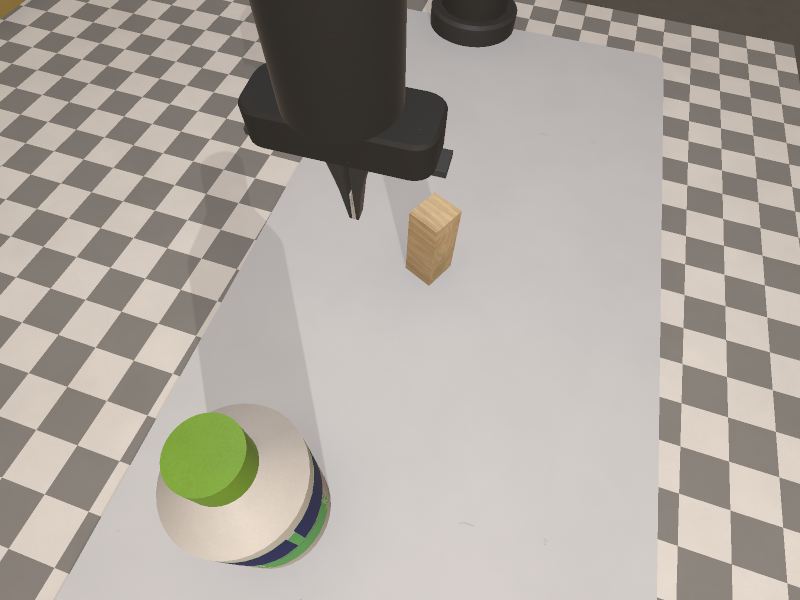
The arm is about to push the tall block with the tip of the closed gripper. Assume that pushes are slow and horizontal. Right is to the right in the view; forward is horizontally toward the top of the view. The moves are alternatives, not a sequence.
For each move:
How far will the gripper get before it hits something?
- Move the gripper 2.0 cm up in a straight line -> All the way
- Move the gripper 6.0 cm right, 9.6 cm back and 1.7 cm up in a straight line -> All the way
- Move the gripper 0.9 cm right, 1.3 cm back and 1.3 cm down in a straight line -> All the way
